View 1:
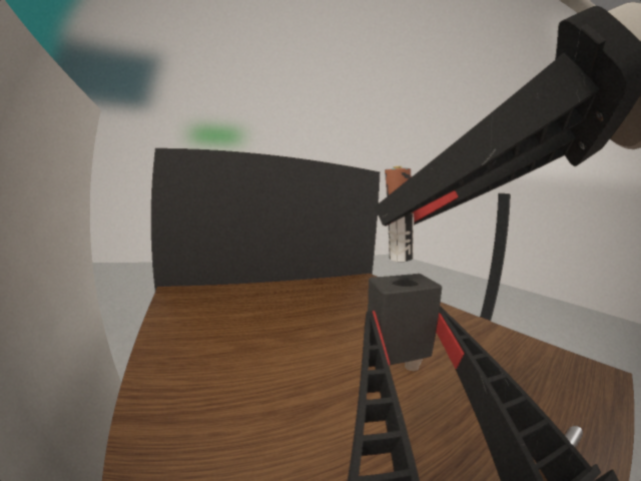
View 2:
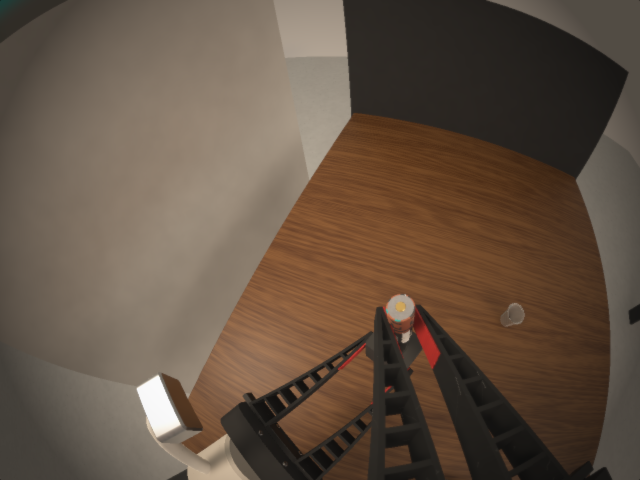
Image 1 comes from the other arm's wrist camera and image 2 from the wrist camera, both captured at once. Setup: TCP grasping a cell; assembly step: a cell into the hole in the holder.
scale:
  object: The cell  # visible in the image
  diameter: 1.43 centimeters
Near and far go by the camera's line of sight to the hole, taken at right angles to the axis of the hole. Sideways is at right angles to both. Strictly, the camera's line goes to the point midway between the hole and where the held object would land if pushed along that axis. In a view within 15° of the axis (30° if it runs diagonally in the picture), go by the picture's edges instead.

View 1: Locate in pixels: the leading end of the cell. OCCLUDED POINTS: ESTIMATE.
[401, 258]
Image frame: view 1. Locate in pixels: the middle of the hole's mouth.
[405, 281]
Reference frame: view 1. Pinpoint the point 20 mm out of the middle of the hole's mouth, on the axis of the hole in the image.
[406, 246]
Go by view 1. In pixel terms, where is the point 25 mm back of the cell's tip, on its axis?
[400, 214]
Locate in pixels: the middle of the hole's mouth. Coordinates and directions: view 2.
[396, 343]
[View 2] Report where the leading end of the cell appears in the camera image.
[401, 332]
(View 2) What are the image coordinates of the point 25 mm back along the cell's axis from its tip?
[401, 322]
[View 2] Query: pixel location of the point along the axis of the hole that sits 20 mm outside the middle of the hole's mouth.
[399, 336]
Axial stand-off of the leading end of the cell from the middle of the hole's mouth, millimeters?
12.7 mm
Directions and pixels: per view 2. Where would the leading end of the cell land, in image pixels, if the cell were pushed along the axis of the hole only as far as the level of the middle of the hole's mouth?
[399, 337]
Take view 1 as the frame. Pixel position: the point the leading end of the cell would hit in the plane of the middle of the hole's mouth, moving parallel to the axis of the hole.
[400, 279]
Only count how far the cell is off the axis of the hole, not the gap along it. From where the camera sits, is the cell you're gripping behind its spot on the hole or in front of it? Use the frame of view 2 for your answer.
Behind
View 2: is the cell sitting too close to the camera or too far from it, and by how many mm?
too far from the camera, 4.7 mm
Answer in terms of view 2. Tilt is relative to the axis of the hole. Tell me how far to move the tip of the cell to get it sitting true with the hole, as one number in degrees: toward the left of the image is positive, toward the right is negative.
6.0°
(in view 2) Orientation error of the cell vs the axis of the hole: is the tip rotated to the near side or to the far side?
far side
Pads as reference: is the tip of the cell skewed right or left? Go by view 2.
right
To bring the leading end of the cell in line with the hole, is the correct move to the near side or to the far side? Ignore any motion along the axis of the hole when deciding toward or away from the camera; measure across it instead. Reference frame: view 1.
near side
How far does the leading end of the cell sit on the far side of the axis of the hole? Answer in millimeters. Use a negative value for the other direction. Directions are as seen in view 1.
3.7
